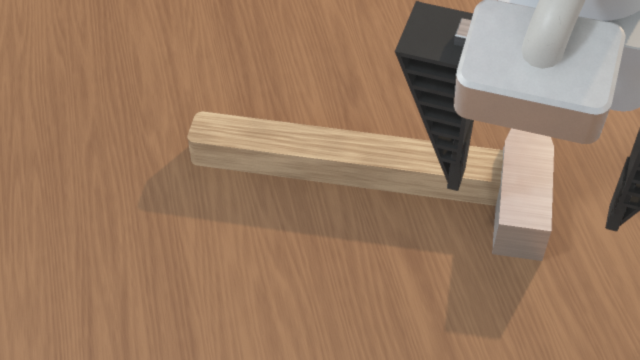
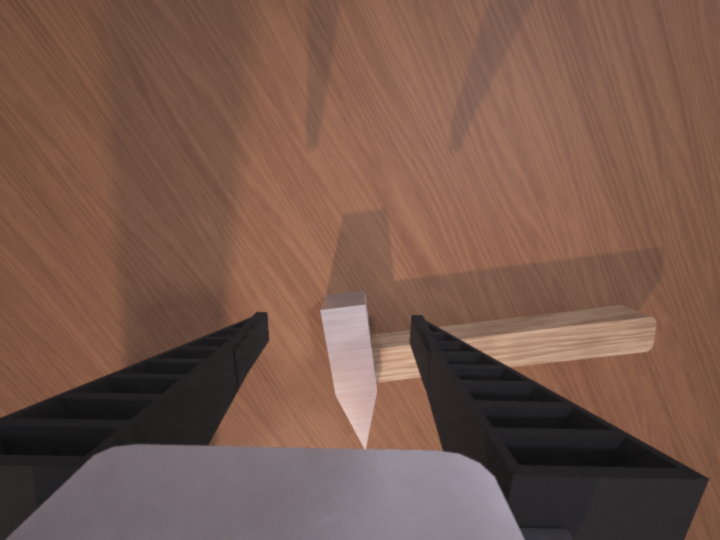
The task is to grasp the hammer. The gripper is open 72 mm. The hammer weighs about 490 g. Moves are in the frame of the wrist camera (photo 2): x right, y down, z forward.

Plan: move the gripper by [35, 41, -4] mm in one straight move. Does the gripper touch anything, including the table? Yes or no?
No

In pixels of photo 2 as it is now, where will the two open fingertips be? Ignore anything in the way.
[336, 409] and [482, 412]

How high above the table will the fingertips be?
61 mm
